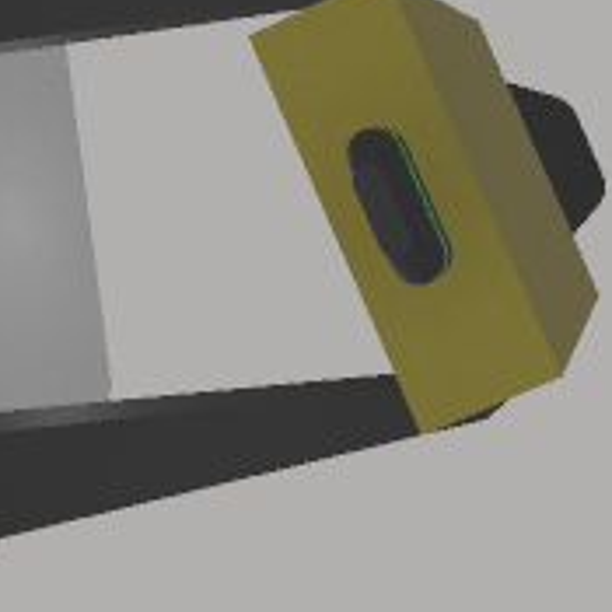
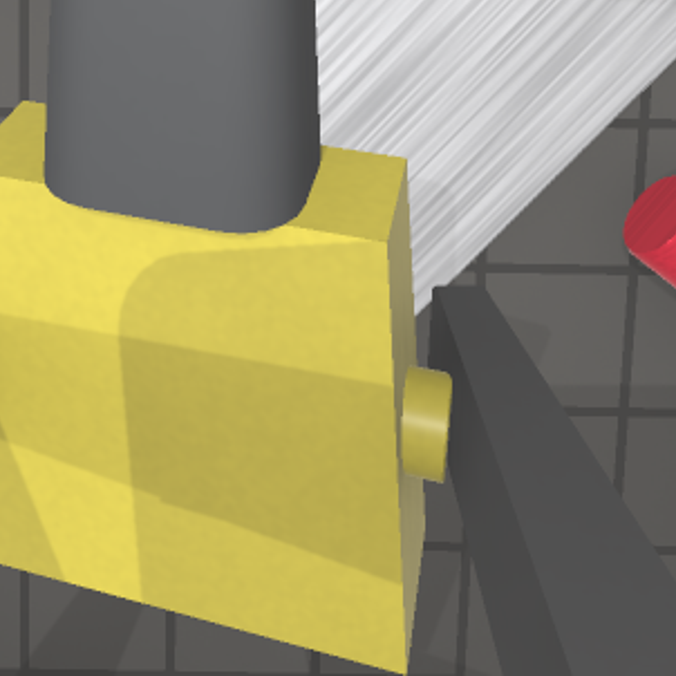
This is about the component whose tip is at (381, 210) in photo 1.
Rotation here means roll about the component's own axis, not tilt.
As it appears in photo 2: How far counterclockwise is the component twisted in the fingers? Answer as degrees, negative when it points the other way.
-17
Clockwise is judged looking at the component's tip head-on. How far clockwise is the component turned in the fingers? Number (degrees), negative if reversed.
-17
